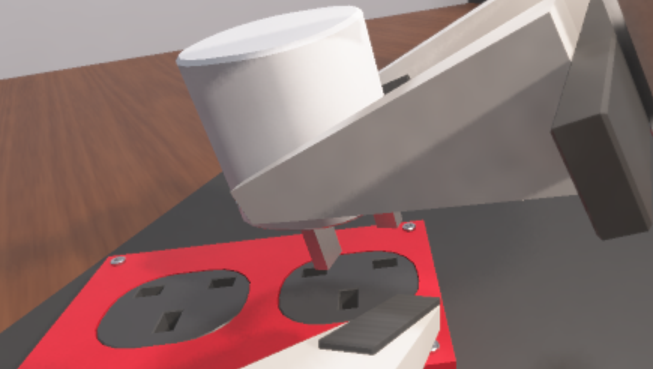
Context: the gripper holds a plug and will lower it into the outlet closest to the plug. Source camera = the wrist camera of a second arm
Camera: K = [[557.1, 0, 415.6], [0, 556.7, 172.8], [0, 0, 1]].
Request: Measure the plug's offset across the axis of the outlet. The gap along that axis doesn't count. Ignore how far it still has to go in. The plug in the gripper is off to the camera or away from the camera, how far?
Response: To the camera, 6.2 mm.

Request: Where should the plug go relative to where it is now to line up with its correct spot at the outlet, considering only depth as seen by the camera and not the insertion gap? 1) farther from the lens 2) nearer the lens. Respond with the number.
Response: 1

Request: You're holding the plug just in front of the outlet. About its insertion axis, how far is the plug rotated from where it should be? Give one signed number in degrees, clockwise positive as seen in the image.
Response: +25°

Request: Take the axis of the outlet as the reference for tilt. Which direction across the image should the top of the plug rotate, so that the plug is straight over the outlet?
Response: Right

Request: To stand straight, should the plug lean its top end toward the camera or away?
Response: away
